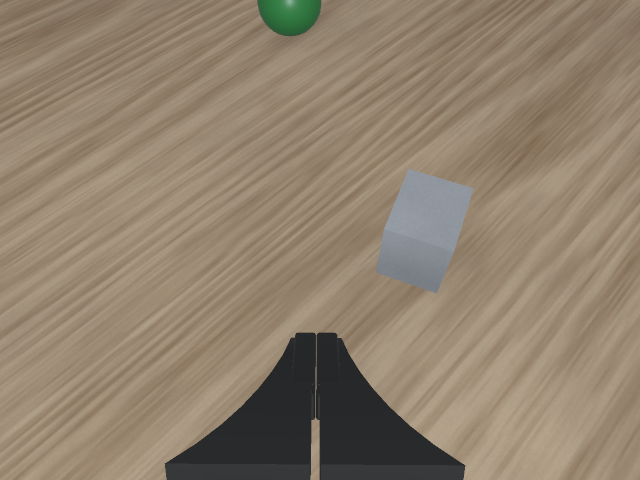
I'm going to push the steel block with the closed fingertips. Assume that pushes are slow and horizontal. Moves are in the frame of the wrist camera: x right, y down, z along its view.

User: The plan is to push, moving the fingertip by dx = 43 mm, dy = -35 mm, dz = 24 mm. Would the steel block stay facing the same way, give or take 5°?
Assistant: No.
